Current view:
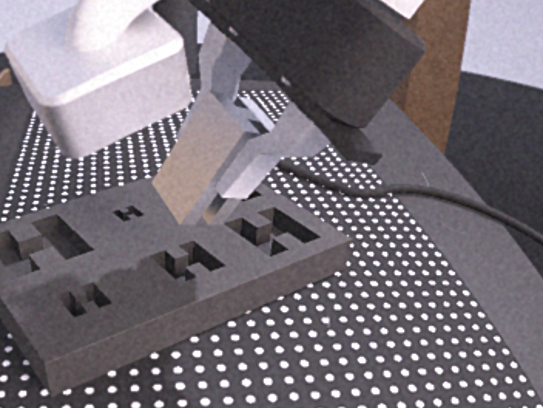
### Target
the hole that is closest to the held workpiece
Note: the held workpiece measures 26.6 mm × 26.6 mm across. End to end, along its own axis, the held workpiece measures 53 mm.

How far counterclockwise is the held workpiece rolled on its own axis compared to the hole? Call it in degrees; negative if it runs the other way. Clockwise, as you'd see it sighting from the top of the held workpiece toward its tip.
0

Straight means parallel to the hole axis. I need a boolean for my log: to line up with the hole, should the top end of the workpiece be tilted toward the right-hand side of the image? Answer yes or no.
no

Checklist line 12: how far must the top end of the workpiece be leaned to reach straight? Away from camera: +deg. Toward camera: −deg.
7°

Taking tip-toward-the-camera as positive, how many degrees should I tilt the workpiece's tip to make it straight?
7 degrees

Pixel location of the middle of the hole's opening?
(187, 260)

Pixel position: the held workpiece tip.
(187, 203)

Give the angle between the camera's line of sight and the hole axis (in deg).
56 degrees

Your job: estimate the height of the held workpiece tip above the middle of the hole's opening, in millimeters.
30.7 mm

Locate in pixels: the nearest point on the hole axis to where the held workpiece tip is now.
(188, 204)

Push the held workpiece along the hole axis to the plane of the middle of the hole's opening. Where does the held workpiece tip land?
(186, 259)

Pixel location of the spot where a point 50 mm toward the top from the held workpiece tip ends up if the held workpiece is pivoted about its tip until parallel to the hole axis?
(188, 99)
